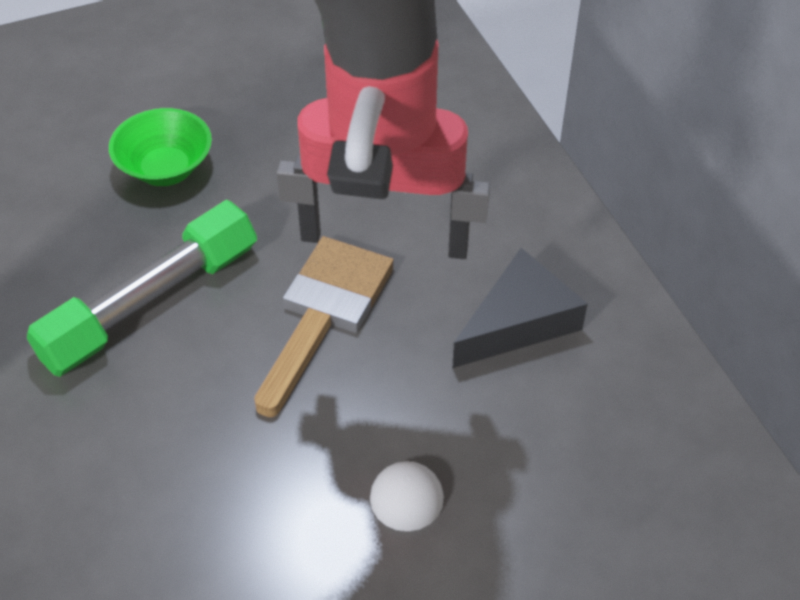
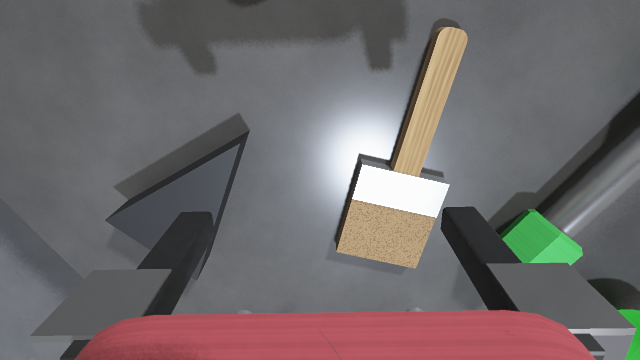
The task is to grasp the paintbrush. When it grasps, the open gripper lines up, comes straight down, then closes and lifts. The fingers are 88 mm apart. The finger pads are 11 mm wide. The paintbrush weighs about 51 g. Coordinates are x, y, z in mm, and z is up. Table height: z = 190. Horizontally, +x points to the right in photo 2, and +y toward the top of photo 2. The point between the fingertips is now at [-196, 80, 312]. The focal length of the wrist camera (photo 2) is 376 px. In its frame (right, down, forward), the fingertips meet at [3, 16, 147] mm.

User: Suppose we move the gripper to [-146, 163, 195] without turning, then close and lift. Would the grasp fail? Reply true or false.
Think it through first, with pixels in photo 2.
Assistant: Open fingertips: [336, 6] and [484, 2]
Their height above the table: 5 mm
Way in: clear.
Between the pads: nothing. They close 8 mm to the side of it.
Answer: true

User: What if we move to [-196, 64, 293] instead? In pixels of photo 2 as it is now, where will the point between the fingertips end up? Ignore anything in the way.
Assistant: [326, 232]

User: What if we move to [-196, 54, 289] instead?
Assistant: [326, 246]

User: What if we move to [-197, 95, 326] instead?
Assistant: [324, 199]

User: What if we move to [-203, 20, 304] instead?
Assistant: [311, 326]

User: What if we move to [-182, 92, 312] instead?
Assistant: [365, 190]

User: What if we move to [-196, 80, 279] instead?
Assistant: [326, 187]

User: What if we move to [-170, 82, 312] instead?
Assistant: [393, 215]
